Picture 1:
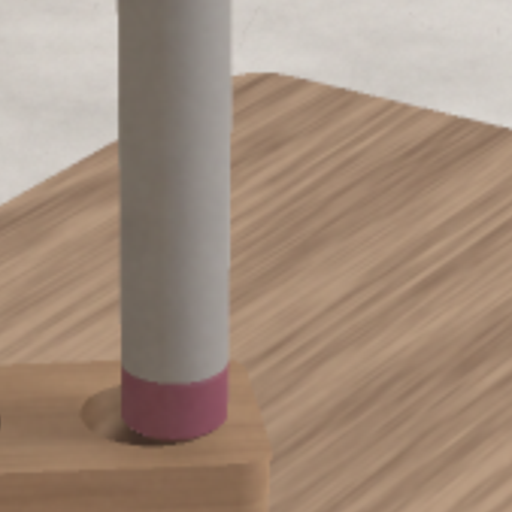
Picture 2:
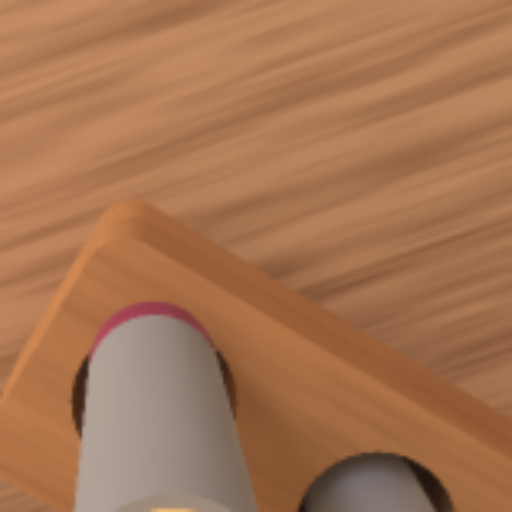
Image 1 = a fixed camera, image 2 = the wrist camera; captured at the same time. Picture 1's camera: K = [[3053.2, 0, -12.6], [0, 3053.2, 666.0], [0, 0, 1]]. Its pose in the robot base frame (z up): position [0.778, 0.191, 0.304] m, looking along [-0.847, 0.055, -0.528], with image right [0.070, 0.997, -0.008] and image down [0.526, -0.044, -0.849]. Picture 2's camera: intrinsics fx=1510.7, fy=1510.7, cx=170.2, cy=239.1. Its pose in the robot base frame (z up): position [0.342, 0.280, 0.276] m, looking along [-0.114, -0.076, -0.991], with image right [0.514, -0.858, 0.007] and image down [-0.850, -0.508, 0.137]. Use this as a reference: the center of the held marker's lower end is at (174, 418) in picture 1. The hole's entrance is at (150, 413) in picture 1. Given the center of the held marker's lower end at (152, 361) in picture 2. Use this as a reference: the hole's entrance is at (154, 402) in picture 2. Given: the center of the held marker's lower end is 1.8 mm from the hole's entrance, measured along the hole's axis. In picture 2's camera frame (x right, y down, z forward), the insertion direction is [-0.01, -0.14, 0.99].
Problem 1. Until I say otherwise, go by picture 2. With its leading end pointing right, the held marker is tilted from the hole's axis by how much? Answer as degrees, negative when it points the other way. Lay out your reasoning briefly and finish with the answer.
Leading end at (152, 361)
50 mm back along its center line: (160, 458)
If it were straight, that would be at (150, 454)
The difference has a component of 9.9 px right
At about 8.57 px/mm, that's 9.9 / 8.57 = 1.2 mm
Its back end leans asin(1.2 / 50) = 1° that way, so its leading end points left
=> -1
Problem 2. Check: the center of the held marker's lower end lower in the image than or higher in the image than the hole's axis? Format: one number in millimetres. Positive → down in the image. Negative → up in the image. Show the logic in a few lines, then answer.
Leading end at (152, 361), hole at (154, 402)
Gap along the axis ≈ 1.8 mm
Pushed straight in, it lands at (152, 359)
Its miss has a component of 43.2 px up in the image
Scale that way ≈ 6.48 px/mm
Offset = 43.2 / 6.48 = 6.7 mm
=> -6.7
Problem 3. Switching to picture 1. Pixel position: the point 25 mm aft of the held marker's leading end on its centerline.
(174, 290)
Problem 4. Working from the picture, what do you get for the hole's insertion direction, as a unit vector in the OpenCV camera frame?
[0.01, 0.85, 0.53]
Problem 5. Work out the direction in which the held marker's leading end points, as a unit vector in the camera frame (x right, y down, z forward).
[0.03, 0.85, 0.53]
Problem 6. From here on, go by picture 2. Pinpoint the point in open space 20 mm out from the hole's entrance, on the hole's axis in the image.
(153, 437)
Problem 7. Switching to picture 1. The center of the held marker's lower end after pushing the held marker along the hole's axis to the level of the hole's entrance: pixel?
(174, 427)
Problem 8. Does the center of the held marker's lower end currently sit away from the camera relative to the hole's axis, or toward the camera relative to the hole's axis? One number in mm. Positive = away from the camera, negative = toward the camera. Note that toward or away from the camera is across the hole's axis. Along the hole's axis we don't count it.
-5.1
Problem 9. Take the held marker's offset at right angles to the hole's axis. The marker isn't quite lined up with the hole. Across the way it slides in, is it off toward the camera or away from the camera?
toward
